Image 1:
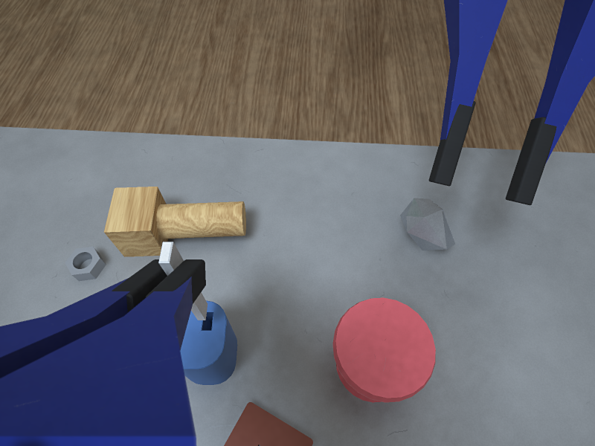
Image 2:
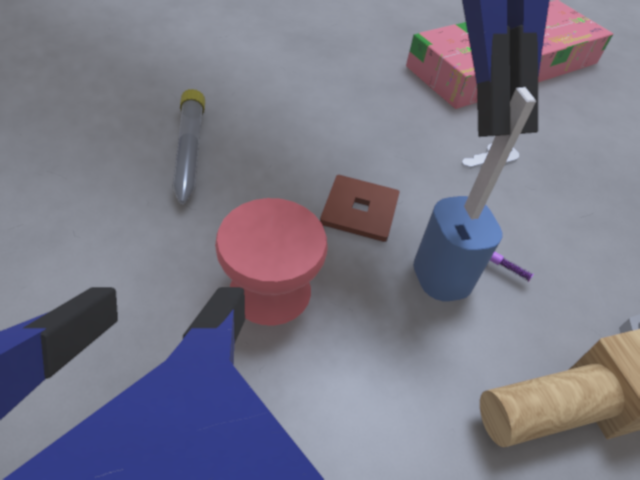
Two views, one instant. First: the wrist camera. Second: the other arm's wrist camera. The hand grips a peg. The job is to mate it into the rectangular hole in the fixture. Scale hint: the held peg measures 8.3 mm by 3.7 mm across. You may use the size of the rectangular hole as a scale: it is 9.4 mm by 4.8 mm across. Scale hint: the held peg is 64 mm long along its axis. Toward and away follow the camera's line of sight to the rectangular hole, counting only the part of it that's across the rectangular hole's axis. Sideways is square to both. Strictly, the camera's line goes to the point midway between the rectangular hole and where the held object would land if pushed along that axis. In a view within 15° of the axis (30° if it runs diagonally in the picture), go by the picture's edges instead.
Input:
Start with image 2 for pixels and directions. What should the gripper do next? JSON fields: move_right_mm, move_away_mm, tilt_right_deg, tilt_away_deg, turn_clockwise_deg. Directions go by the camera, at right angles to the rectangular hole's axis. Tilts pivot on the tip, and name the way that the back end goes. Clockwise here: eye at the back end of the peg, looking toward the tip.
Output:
{"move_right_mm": 0.3, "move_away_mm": 0.3, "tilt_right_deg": 0, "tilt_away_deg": 0, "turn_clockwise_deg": 0}
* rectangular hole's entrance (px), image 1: [207, 321]
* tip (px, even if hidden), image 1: [203, 312]
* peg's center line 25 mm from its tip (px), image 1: [191, 293]
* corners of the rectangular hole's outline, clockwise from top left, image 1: [203, 312], [213, 312], [211, 330], [201, 330]
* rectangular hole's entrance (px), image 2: [462, 232]
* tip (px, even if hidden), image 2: [470, 213]
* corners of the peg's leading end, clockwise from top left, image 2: [464, 207], [470, 207], [476, 218], [471, 219]
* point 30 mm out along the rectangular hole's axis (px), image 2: [483, 187]
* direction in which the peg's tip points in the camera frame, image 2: [-0.09, 0.64, 0.76]
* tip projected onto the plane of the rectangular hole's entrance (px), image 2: [461, 232]
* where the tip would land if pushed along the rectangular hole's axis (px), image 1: [208, 321]
